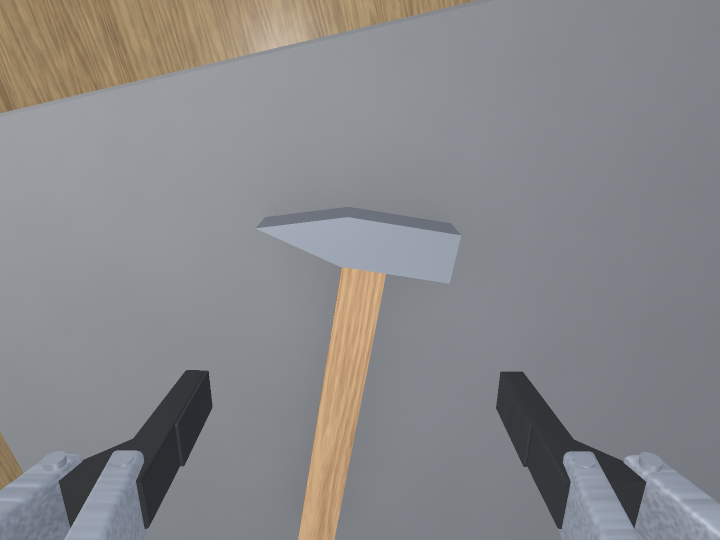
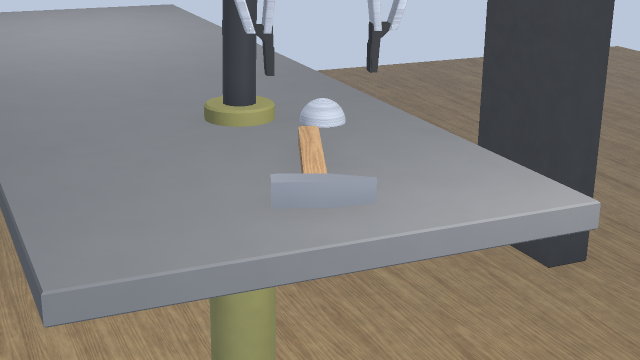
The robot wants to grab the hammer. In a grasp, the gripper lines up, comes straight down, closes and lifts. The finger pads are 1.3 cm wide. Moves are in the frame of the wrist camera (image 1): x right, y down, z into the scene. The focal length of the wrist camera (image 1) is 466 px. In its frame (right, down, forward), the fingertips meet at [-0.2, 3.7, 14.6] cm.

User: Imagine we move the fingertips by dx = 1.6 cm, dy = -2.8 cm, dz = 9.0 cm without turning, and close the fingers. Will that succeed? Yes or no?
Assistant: No
